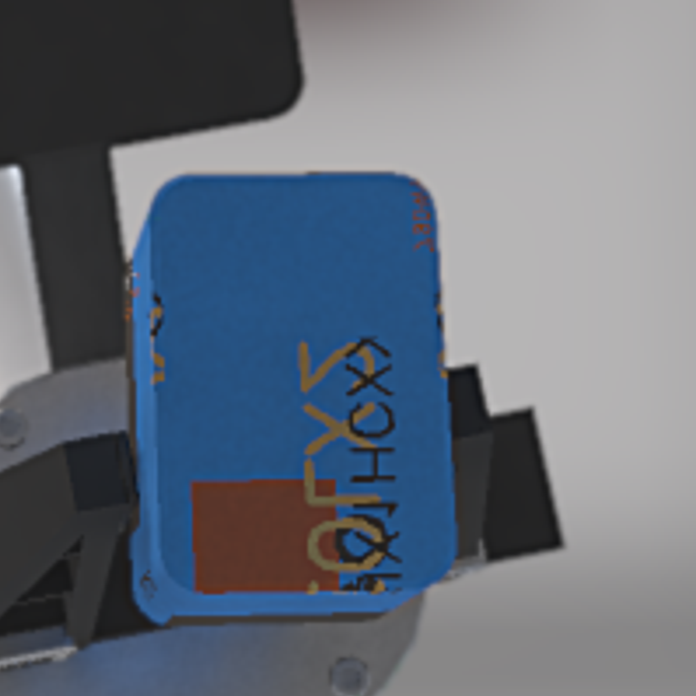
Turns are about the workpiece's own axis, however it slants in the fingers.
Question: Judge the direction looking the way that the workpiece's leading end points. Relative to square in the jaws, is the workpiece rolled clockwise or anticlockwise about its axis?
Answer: anticlockwise

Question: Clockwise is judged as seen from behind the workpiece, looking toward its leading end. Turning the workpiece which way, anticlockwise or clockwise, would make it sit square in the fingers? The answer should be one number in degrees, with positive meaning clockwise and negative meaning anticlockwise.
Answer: 10
